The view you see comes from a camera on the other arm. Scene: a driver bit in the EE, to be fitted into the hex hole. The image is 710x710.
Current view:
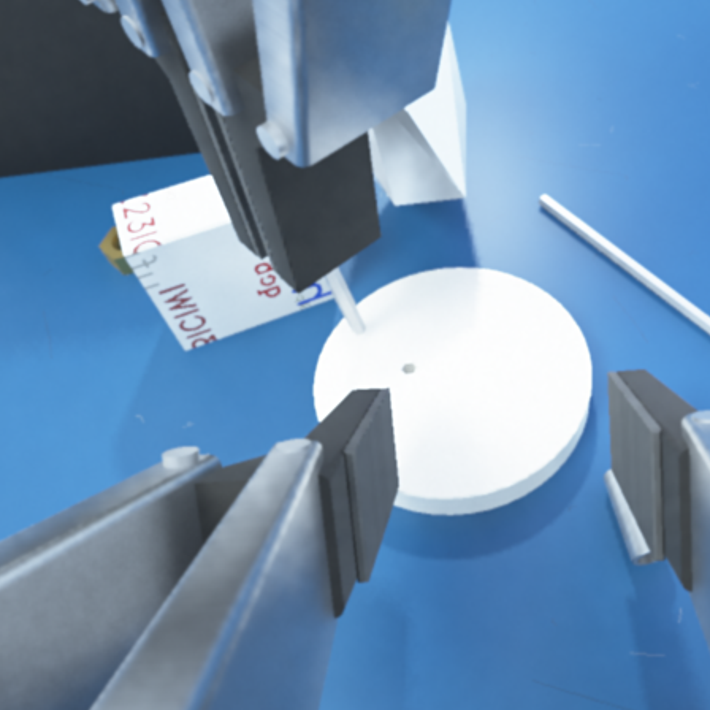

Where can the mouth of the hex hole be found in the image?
[408, 367]
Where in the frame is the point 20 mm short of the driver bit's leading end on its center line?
[337, 284]
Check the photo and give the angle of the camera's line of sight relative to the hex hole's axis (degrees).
35.4 degrees
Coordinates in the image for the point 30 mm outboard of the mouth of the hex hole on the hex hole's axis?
[388, 284]
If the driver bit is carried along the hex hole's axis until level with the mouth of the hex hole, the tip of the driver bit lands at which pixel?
[360, 333]
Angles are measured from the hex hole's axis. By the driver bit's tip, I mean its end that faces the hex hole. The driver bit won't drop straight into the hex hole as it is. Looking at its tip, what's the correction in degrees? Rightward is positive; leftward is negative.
-4.6°
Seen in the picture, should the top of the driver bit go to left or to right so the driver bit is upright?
right
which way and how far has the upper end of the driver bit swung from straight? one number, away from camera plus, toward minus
-6.6°
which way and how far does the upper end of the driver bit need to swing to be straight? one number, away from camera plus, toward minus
+6.6°
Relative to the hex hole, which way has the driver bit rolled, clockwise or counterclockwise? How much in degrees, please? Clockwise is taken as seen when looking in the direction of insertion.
Hard to tell from this view: probably between 8.0 degrees clockwise and 22.0 degrees counterclockwise. I'd look again from closer, or from another side.
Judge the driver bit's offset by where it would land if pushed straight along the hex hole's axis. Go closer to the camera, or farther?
Closer.
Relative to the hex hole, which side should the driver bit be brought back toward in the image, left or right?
Right
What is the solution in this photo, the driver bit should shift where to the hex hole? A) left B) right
B
